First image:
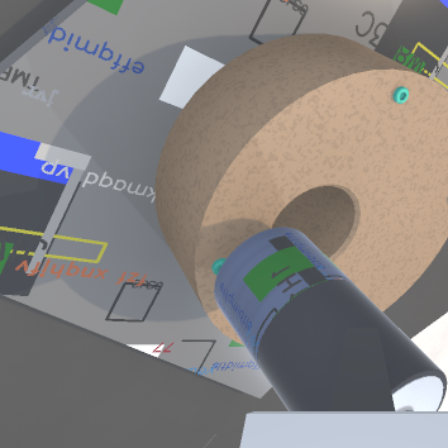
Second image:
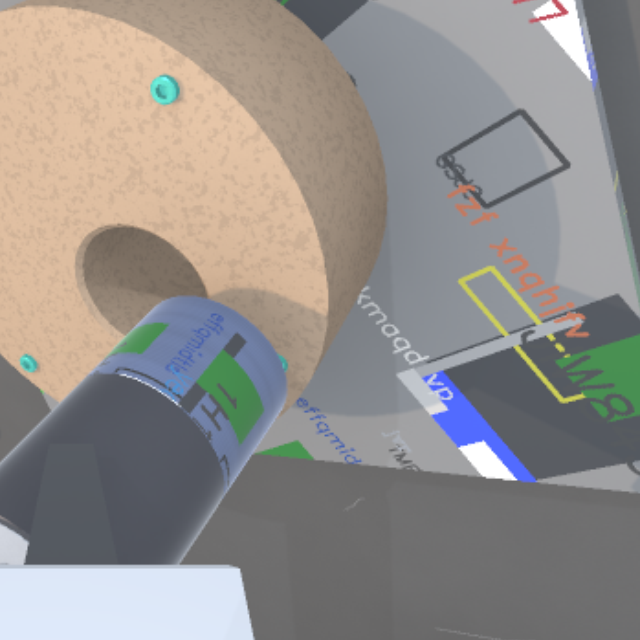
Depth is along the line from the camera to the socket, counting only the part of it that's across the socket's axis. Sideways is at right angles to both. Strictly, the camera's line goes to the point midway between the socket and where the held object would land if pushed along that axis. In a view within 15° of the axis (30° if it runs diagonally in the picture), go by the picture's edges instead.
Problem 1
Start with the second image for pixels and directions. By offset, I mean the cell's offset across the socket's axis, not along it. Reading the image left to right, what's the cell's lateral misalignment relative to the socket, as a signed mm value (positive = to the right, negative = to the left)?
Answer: +21 mm
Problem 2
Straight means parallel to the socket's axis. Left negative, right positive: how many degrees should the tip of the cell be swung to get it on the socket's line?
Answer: -2°
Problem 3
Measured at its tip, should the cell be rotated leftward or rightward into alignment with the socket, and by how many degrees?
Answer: Leftward, 2°
